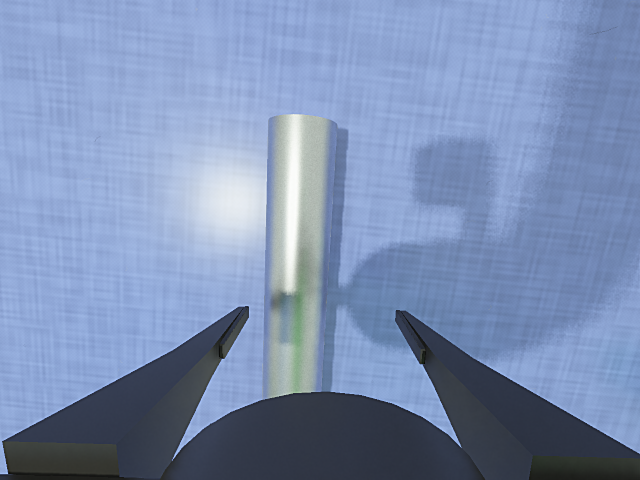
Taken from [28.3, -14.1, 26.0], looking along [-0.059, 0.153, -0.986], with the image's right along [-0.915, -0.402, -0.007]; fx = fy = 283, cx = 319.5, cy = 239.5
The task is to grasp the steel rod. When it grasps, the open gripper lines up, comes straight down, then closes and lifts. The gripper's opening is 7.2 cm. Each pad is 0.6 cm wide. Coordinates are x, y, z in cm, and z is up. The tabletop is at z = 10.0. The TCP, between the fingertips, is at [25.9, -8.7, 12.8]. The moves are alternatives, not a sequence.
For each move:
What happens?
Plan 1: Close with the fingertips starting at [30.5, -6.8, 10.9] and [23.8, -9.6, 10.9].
It's held firmly, and lifts cleanly.
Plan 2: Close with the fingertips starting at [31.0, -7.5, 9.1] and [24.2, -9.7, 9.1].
A finger hits the table on the way in.
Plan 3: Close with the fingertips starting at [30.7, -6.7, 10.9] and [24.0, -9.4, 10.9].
It's held firmly, and lifts cleanly.
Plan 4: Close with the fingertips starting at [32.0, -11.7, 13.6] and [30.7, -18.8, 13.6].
The fingers miss it, and close on air.
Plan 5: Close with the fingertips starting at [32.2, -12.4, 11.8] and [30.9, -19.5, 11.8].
It slips out as the fingers close.
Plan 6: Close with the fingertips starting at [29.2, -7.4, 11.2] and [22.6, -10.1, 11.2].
It's held firmly, and lifts cleanly.
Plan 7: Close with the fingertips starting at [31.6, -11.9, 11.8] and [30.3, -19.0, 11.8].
It slips out as the fingers close.
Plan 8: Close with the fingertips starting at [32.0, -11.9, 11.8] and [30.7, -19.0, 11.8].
It slips out as the fingers close.
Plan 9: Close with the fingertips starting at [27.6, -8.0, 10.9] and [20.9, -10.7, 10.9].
A finger hits the steel rod on the way in.
